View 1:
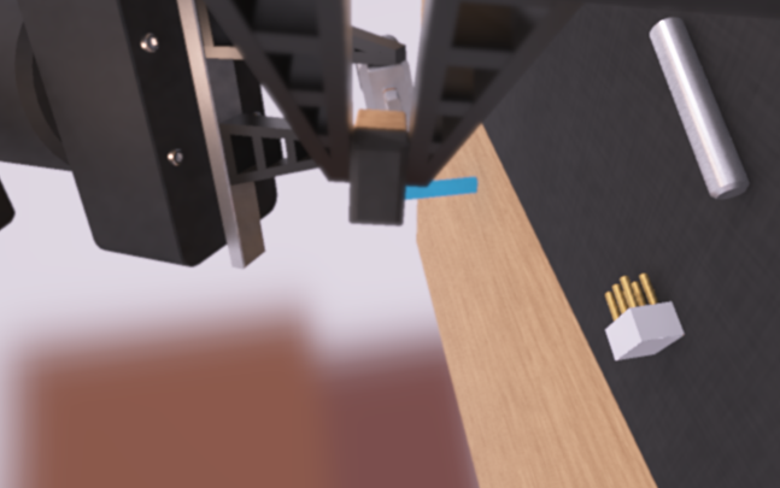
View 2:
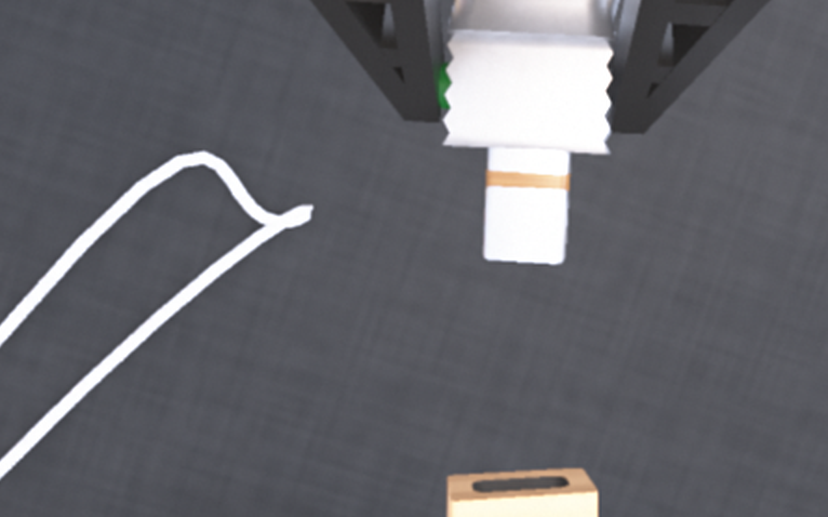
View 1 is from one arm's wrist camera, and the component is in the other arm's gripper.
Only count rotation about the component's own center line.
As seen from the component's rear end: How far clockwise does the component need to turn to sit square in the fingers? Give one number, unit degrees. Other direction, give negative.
-8
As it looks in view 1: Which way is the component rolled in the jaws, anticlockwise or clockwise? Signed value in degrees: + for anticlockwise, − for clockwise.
8
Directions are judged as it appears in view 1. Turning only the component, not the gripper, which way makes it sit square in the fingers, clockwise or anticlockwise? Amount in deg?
8° clockwise
